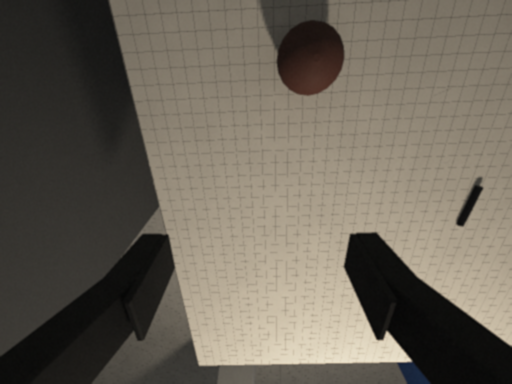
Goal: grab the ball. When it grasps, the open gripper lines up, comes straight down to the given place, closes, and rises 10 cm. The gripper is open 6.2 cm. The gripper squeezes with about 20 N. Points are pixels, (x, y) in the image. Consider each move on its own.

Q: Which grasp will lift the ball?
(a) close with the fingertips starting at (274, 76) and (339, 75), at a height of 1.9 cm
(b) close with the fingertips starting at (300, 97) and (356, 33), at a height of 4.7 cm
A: (a)
